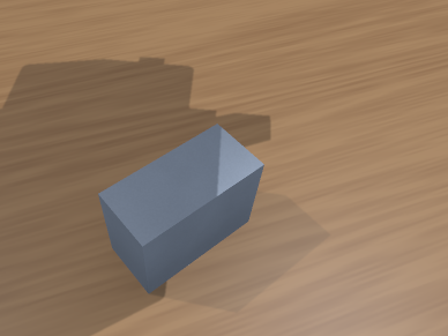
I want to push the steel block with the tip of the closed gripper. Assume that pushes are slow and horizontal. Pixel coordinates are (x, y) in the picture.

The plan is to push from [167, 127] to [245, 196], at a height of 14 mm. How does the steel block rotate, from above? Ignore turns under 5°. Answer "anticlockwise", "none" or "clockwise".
clockwise
